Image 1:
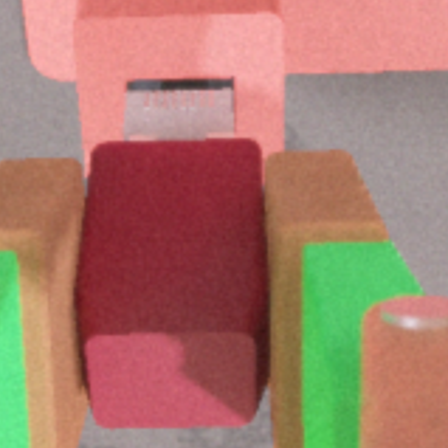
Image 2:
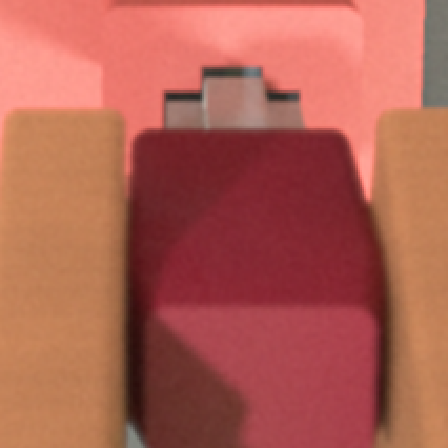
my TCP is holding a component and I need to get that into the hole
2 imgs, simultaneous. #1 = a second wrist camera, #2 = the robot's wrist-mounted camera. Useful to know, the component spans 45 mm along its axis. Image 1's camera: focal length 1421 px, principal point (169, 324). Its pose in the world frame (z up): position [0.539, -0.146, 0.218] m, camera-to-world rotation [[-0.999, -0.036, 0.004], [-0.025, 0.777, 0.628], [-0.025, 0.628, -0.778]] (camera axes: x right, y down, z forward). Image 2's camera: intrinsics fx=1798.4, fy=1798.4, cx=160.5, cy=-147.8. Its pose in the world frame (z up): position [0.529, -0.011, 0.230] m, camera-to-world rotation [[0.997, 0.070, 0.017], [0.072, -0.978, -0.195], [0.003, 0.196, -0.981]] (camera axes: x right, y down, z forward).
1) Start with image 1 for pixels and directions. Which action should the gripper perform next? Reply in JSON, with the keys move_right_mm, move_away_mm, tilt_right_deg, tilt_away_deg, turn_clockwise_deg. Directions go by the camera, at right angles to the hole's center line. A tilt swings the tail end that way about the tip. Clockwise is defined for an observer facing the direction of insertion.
{"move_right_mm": 0.0, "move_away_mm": 0.0, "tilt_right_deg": 0, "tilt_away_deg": 0, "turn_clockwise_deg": 0}
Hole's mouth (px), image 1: (181, 106)
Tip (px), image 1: (180, 115)
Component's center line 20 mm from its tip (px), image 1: (177, 218)
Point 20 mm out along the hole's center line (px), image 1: (177, 207)
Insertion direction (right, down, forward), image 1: [0.03, -0.63, 0.78]
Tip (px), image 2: (232, 137)
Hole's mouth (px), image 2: (231, 128)
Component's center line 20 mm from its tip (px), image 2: (242, 229)
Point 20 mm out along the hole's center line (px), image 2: (242, 218)
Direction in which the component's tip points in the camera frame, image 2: [0.00, -0.20, 0.98]
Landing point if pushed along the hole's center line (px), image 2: (231, 128)
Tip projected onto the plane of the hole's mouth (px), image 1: (180, 106)
